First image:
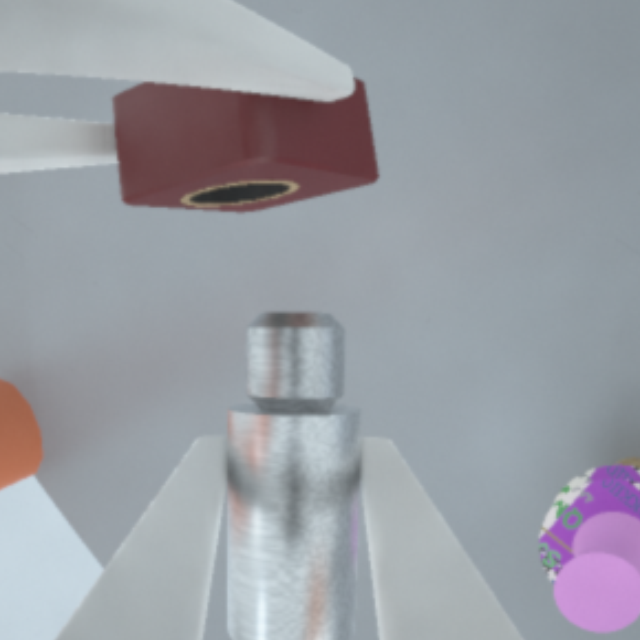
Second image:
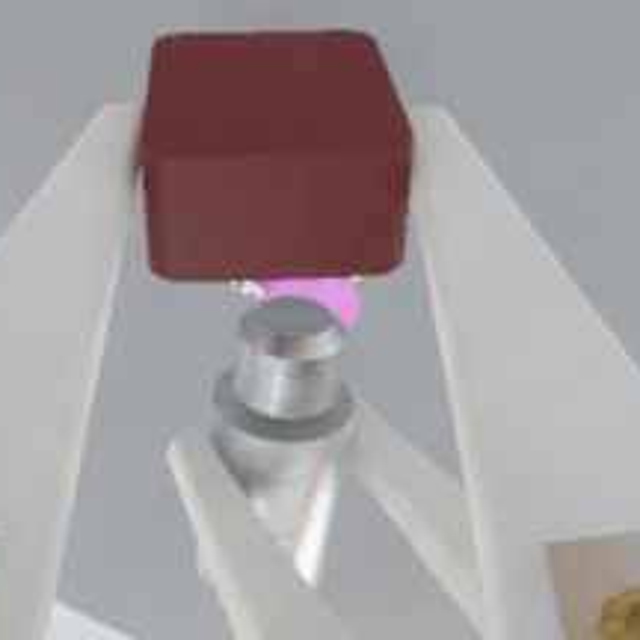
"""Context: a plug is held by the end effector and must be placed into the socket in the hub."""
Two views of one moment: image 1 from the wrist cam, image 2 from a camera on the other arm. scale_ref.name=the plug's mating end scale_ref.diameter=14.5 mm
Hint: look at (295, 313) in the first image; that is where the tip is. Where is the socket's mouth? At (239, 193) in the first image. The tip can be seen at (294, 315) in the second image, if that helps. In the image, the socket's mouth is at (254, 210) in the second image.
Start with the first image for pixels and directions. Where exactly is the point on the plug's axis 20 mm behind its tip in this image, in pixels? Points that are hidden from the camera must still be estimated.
(294, 449)

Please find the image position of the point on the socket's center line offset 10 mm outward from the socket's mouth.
(248, 260)

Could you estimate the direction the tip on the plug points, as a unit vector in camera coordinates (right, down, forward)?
[0.01, -1.00, 0.03]

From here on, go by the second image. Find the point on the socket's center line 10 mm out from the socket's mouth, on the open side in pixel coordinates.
(255, 277)

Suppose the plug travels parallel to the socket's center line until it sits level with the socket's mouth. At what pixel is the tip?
(296, 196)

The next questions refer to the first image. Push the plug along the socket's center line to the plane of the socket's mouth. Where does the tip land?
(279, 187)

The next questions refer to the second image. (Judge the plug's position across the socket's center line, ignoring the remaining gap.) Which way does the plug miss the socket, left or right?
right

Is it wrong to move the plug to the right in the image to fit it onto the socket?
Yes

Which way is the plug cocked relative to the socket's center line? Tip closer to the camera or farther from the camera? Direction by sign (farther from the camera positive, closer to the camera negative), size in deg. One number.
6

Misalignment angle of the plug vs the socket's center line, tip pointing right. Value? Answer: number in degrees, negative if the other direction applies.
6

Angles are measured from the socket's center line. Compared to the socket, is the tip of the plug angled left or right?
Right.

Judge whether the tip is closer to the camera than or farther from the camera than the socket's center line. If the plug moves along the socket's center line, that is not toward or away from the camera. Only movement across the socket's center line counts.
Farther

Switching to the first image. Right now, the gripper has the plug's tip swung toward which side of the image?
Right

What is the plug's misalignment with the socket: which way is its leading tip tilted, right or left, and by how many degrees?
Right, 8 degrees

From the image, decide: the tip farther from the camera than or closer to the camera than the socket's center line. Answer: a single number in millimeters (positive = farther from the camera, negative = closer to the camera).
-0.7

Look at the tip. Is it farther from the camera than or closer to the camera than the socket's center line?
Closer
